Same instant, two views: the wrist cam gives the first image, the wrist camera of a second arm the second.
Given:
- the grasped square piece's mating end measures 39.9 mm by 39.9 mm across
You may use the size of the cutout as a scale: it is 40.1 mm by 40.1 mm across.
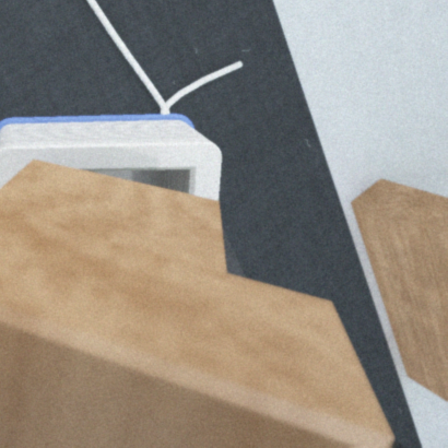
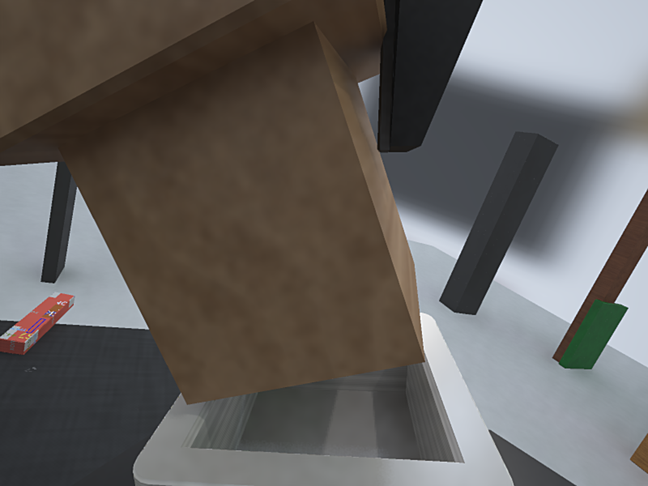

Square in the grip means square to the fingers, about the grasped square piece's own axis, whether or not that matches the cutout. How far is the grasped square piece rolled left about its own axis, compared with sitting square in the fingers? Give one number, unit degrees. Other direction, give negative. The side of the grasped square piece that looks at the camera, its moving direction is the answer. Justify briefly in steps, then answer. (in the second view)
Across its tip, its midline runs from [238, 340] to [418, 298]
Square in the fingers, that would run from [233, 346] to [416, 293]
So it's rolled about 7° left
Answer: 7
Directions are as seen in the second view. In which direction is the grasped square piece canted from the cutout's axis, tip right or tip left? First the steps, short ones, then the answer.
Tip at [321, 321]
50 mm back along its center line: [225, 72]
If it were straight, that would be at [319, 50]
The difference has a component of 97.2 px left
At about 5.84 px/mm, that's 97.2 / 5.84 = 16.6 mm
Its back end leans asin(16.6 / 50) = 19° that way, so its tip points right
Answer: Right
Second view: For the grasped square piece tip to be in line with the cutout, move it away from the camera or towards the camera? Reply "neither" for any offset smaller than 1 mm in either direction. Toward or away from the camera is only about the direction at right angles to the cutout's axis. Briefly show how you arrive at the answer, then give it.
The second view: tip at [321, 321], cutout at [327, 368]
The first view: tip at [106, 260], cutout at [105, 249]
Let g be the gap along the axis, d the offset away from the second view's camera, and s the offset to the right in the second view
s ≈ -1.2 mm
In the second view it looks 9.0 mm out along the axis: 0.82 g + 0.58 d + 0.01 s = 9.0
In the first view it looks 2.4 mm out along the axis: 0.5 g - 0.84 d + 0.2 s = 2.4
Solving: g = 9.3 mm, d = 2.4 mm
Answer: Towards
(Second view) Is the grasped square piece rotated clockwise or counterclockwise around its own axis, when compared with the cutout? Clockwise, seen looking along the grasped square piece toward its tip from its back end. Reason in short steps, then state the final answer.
Across its tip, its midline runs from [238, 340] to [418, 298]
Matched to the cutout, that would run from [233, 347] to [416, 293]
So it's rolled about 8° clockwise
Answer: Clockwise
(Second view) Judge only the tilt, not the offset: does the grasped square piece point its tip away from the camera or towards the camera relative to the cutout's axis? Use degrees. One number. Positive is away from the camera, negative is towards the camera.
-3
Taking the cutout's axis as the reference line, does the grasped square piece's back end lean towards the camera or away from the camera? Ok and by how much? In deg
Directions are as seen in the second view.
Away, 3 deg
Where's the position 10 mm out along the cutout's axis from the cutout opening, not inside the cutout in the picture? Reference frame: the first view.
[112, 271]
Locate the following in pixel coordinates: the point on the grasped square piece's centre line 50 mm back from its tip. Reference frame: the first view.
[39, 439]
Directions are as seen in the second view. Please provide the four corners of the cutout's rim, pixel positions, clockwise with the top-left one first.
[255, 318], [410, 323], [455, 456], [189, 442]
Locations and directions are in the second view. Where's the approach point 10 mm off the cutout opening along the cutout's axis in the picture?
[327, 324]
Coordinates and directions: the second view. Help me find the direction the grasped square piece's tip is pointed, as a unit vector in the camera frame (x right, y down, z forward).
[0.34, 0.92, 0.20]
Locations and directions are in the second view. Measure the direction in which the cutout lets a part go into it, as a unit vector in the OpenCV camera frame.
[0.00, 0.96, 0.27]
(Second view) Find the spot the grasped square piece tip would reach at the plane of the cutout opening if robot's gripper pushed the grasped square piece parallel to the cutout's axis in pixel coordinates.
[321, 361]
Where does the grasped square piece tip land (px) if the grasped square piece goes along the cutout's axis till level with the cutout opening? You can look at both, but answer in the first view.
[99, 240]
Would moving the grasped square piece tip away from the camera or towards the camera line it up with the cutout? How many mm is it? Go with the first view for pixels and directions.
Away, 2.7 mm
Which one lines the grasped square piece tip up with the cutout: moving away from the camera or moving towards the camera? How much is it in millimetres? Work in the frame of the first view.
Away, 2.7 mm
